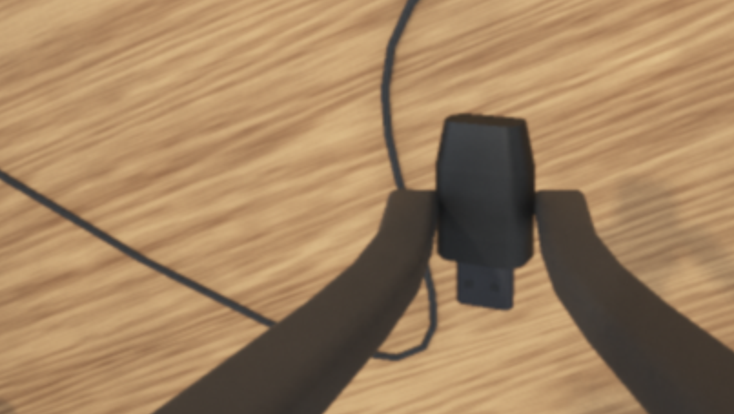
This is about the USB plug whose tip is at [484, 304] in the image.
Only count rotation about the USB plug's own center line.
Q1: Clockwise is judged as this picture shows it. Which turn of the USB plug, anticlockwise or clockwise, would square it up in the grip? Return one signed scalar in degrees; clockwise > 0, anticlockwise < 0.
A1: -21
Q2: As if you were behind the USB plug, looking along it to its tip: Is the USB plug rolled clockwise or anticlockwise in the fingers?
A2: clockwise
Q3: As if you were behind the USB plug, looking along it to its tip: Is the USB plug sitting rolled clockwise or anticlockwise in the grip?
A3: clockwise
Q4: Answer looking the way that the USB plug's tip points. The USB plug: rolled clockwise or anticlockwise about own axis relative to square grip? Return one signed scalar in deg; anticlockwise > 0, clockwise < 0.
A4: -21
